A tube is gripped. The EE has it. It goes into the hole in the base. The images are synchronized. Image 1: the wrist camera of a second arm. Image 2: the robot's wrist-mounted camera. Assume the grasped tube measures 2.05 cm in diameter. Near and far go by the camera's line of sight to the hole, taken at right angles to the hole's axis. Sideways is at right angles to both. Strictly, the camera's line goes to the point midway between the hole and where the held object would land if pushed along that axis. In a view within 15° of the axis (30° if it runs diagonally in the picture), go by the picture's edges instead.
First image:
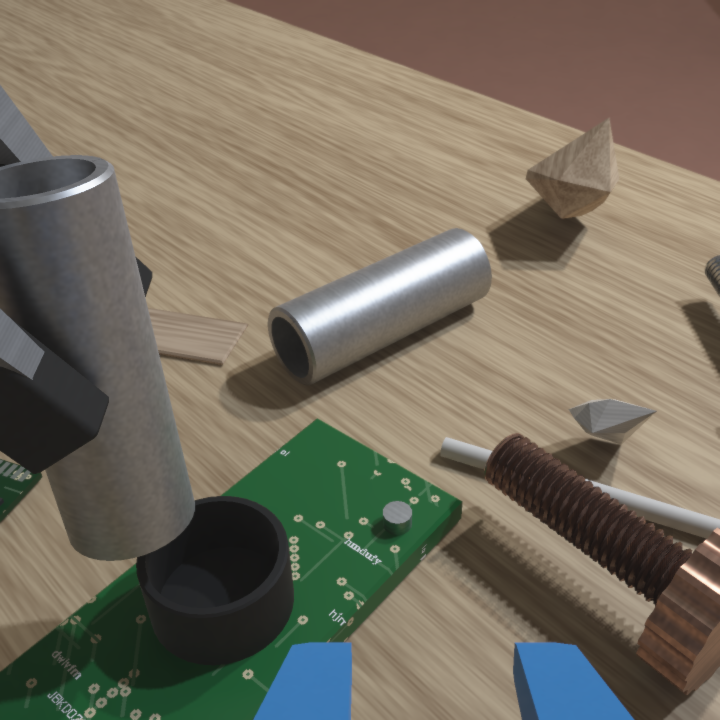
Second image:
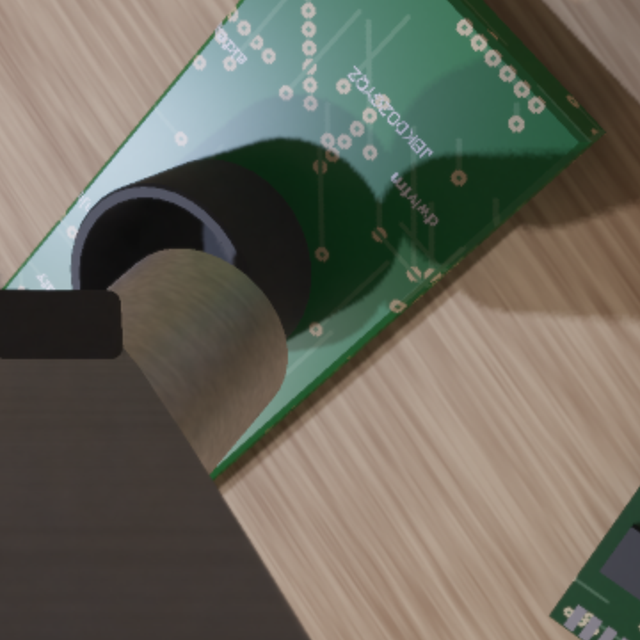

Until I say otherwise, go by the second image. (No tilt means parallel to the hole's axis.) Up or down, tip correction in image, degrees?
Down 10°
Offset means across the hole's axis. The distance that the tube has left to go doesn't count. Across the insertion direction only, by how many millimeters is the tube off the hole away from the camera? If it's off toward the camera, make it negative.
-9.8 mm
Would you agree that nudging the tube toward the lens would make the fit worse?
Yes
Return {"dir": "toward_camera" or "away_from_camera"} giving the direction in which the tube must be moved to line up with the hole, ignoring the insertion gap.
{"dir": "away_from_camera"}
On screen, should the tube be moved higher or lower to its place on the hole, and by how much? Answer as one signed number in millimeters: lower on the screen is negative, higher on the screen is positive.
+6.6 mm
